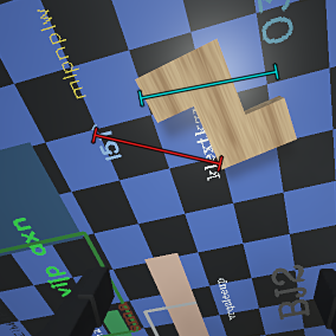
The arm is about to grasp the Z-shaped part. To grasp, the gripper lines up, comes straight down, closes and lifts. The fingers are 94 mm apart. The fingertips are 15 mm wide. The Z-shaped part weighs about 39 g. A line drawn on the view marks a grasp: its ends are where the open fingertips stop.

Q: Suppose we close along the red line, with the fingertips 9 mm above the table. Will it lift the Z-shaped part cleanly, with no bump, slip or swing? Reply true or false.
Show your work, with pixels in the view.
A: Open fingertips: (94, 135) and (219, 163)
Way in: a finger hits the Z-shaped part at (230, 157).
Answer: false
